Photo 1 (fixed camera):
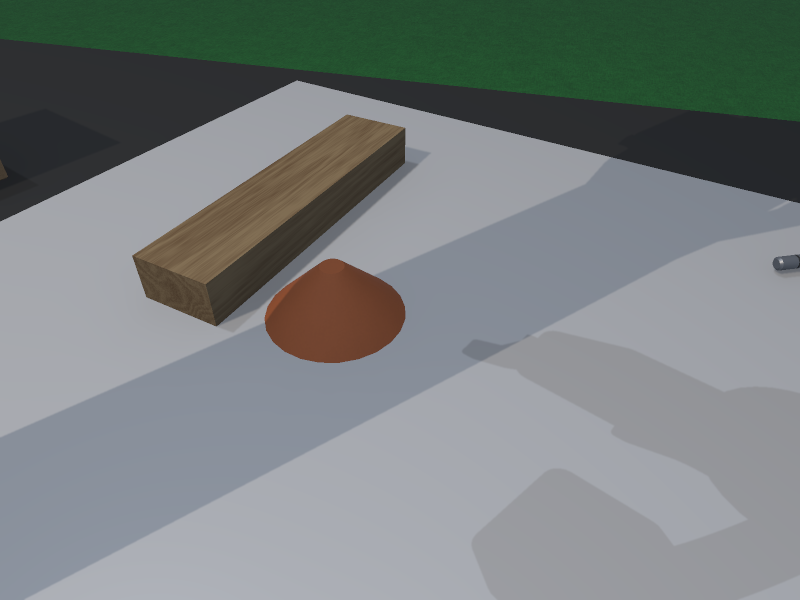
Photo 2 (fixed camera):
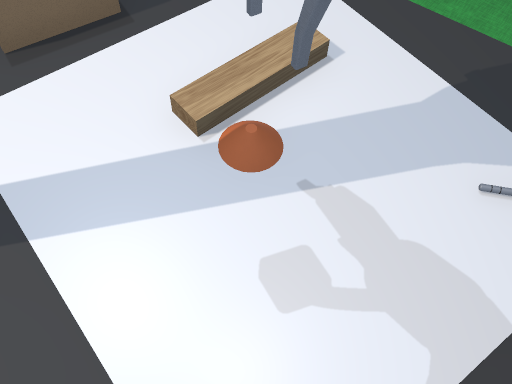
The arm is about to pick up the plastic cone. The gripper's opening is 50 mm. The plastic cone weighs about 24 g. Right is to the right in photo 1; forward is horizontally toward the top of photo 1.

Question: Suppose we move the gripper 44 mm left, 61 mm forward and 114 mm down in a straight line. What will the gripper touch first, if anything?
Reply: Nothing
